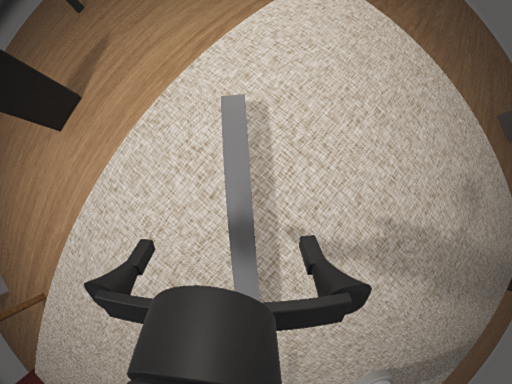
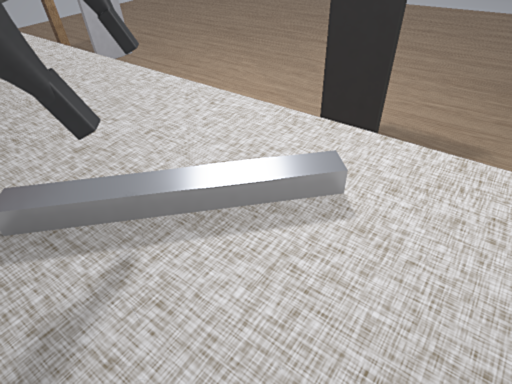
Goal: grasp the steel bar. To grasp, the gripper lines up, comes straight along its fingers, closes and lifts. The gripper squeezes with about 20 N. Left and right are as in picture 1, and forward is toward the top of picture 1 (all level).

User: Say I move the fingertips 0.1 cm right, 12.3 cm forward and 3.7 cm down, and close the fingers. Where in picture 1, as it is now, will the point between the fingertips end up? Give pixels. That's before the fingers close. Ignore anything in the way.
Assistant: (232, 91)

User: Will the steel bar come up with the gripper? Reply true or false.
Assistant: false
